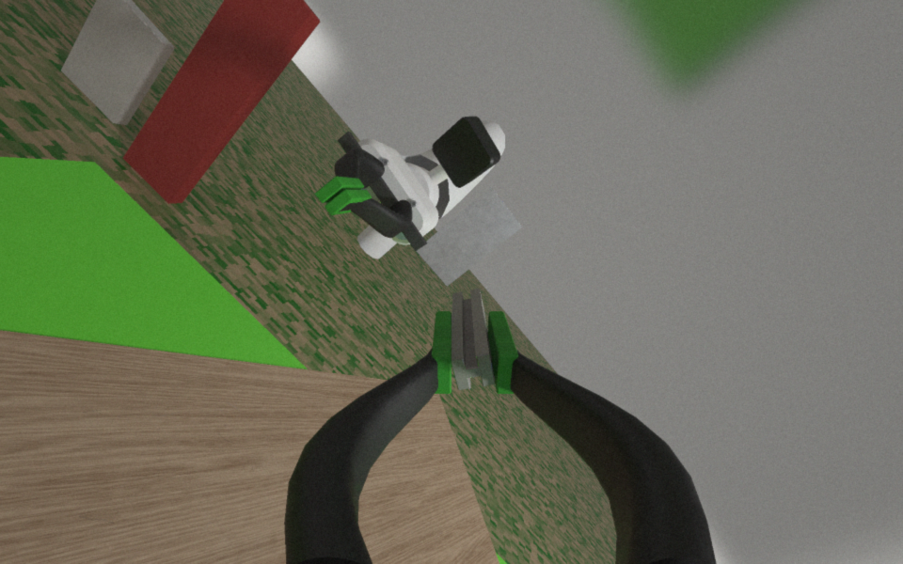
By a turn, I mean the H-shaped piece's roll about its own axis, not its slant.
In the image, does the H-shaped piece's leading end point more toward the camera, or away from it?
Away
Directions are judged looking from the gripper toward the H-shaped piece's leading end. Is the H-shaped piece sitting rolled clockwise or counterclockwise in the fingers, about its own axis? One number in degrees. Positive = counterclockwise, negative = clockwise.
13
